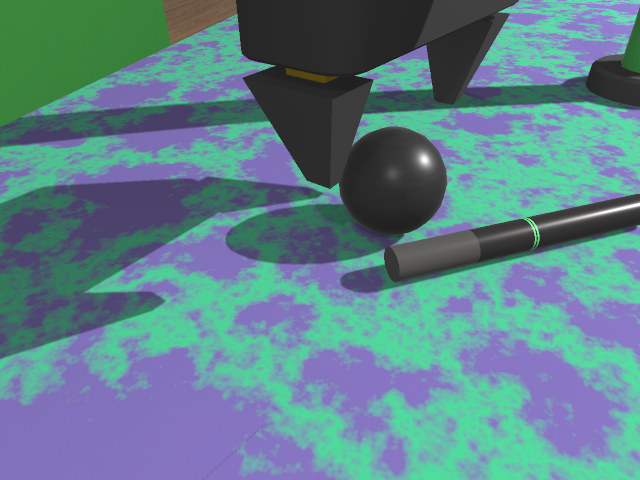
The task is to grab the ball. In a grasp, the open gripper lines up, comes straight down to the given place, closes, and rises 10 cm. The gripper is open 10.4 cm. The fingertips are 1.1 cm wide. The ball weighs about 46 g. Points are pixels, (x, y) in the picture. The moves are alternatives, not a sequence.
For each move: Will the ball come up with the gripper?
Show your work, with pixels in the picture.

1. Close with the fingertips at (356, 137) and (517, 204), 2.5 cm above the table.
Way in: clear.
The fingers overlap it by 1.6 cm from their tips.
They meet a corner or a slope.
That's too steep for friction to hold.
Answer: No

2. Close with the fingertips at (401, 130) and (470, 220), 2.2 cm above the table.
Way in: clear.
The fingers overlap it by 1.9 cm from their tips.
They only catch its edge, so the first finger pushes it aside.
Answer: No

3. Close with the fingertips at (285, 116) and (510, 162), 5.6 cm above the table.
Way in: clear.
Between the pads: nothing. They close 0.5 cm short of it.
Answer: No

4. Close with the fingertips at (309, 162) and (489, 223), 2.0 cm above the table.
Way in: clear.
The fingers overlap it by 3.2 cm from their tips.
Width at the pads: 5.2 cm
Once gripped, the pads press on it head-on.
Weight: about 46 g
Center of mass: (391, 181), 0.1 cm horizontally from the middle of where it's gripped
The pads can hold that.
Answer: Yes

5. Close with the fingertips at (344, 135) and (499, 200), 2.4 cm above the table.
Way in: clear.
The fingers overlap it by 1.9 cm from their tips.
They meet a corner or a slope.
That's too steep for friction to hold.
Answer: No
